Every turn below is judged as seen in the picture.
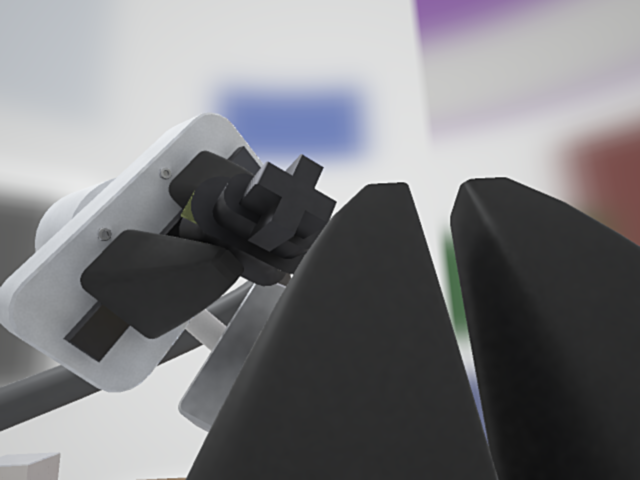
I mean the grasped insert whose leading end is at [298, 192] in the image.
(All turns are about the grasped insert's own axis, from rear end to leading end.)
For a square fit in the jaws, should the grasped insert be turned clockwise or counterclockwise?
Clockwise

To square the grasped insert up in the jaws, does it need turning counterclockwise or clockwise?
Clockwise

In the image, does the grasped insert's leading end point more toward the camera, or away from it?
Toward
